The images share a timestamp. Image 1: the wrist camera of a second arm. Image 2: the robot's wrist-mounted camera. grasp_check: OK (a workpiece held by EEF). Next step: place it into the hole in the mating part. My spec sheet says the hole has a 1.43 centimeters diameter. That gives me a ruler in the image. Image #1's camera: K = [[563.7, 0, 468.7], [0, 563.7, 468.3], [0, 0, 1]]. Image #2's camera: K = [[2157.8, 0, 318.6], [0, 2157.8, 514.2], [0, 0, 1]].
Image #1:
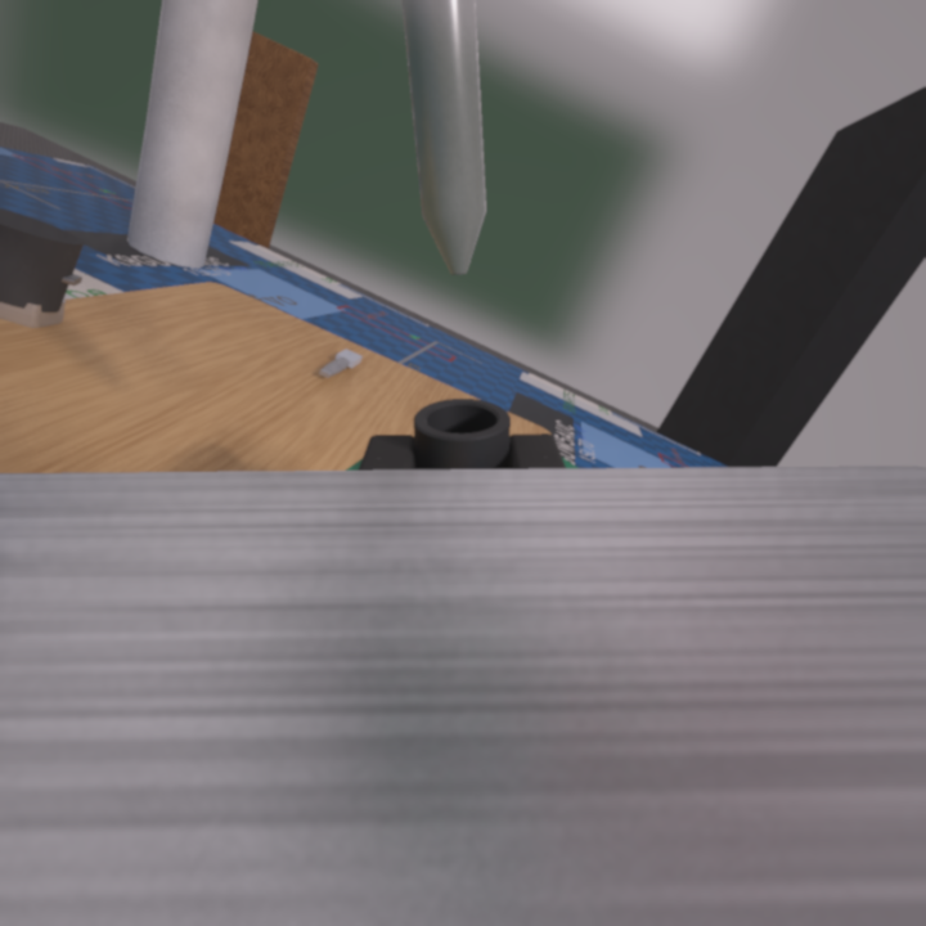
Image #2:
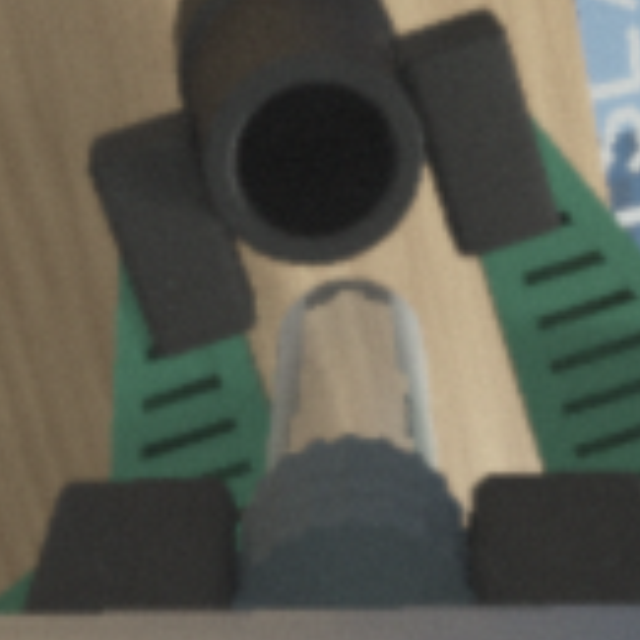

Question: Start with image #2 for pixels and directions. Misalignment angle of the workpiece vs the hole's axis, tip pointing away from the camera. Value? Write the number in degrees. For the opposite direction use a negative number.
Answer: +5
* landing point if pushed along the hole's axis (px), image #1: (460, 421)
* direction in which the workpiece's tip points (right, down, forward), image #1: [0.07, 0.91, 0.42]
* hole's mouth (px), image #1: (461, 416)
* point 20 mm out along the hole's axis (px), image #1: (461, 318)
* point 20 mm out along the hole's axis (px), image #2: (335, 243)
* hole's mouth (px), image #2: (314, 163)
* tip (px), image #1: (458, 273)
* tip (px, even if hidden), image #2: (349, 306)
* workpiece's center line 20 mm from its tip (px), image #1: (449, 142)
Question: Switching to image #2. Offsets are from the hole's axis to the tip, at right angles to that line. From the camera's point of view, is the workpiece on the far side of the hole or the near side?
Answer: The far side
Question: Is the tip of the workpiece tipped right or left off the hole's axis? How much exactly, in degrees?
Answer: 4° right
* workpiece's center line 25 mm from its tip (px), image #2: (351, 423)
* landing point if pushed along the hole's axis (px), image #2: (317, 185)
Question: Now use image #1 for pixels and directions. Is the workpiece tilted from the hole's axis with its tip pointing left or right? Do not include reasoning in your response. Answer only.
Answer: right
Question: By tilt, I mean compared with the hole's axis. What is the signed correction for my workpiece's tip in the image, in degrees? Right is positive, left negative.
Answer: -4°
